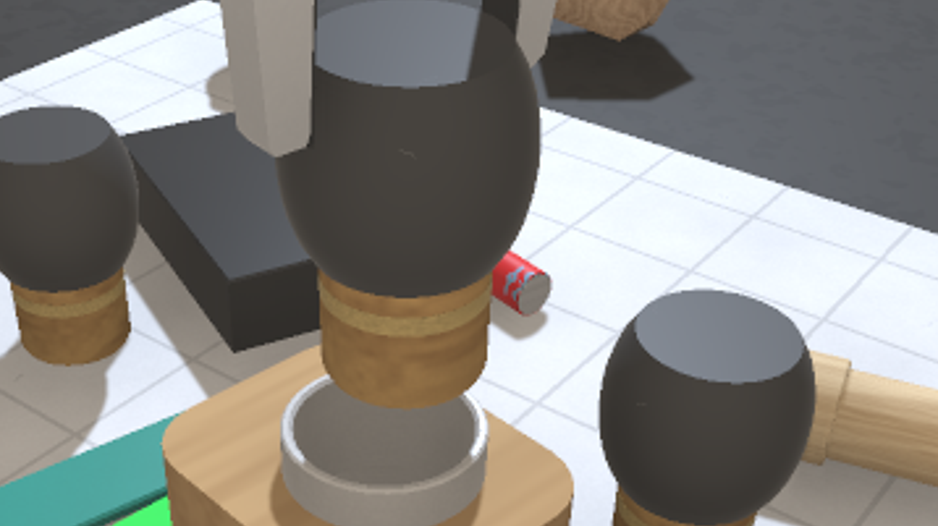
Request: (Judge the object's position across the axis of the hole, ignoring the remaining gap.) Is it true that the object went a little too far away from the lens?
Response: Yes
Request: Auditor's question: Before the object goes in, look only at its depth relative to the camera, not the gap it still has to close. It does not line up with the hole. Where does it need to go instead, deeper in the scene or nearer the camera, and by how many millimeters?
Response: Nearer the camera, 2.1 mm
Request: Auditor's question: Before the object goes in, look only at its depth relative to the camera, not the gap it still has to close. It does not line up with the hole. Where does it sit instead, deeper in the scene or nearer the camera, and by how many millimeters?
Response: Deeper in the scene, 2.1 mm
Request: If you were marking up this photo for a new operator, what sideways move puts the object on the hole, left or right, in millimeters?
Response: Left, 2.7 mm
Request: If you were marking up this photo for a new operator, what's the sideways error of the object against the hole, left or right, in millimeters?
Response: Right, 2.7 mm
